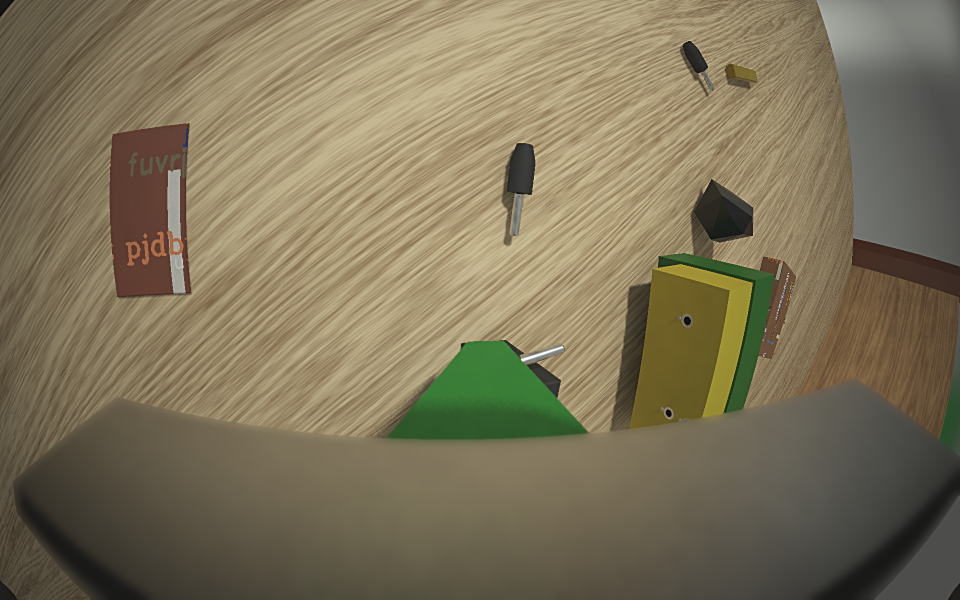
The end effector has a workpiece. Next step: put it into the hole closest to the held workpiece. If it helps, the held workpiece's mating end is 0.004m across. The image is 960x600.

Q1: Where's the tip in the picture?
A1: (562, 347)

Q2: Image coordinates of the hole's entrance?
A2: (687, 320)

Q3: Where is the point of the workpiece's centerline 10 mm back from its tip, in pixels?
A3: (537, 355)

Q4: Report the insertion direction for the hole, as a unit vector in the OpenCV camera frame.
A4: [0.92, -0.14, 0.37]

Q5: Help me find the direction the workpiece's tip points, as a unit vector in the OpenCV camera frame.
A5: [0.94, -0.22, 0.27]

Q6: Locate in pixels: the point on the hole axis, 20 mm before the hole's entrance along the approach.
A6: (663, 329)

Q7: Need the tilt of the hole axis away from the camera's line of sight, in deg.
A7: 36

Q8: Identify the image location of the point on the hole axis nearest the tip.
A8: (561, 361)

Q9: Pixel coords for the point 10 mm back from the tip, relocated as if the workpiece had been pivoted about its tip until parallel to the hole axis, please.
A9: (538, 353)

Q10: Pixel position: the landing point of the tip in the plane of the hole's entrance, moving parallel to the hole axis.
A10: (689, 309)

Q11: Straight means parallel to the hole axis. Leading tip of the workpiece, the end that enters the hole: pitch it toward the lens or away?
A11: Away

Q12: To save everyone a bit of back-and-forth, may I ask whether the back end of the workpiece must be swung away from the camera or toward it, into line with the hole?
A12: Toward

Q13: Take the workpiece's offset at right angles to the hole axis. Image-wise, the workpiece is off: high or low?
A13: High

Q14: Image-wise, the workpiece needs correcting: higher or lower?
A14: Lower

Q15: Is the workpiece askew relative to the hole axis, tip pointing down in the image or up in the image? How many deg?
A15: 3° up

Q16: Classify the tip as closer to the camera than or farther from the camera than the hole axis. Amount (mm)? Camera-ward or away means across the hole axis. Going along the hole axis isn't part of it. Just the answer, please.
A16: 3.1 mm closer

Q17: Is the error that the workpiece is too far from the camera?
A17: No
